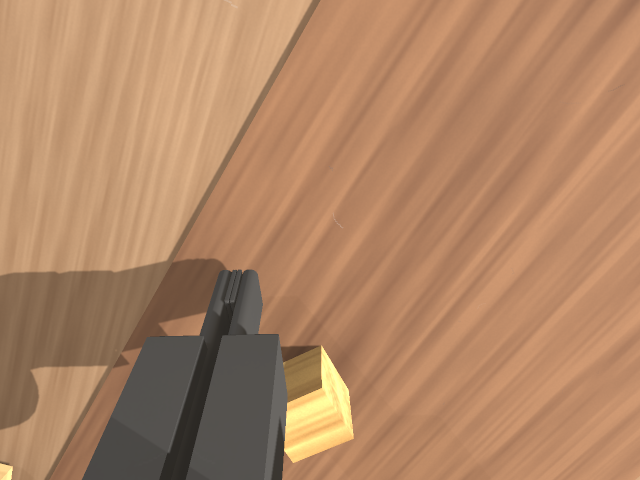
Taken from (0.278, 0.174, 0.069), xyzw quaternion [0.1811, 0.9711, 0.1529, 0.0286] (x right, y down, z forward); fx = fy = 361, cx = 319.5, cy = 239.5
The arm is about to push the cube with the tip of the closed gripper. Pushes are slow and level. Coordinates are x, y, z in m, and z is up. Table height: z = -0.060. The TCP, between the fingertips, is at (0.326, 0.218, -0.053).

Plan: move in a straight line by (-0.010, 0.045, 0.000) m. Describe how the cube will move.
It slides, and turns clockwise by about 25° (seen from above).

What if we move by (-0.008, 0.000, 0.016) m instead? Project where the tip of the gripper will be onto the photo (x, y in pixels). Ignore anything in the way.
(252, 303)
